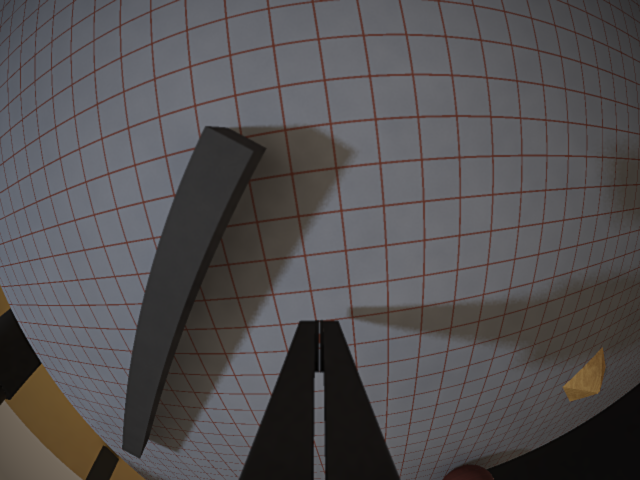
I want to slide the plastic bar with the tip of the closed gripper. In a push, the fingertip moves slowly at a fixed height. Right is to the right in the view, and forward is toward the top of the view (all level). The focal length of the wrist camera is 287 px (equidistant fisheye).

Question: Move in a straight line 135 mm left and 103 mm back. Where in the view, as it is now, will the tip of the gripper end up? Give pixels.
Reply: [129, 421]

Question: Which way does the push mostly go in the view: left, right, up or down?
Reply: left

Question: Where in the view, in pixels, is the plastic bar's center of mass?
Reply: [150, 369]

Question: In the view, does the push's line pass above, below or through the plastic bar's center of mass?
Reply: Below it

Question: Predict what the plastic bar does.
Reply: It slides, and turns clockwise by about 10° (seen from above).
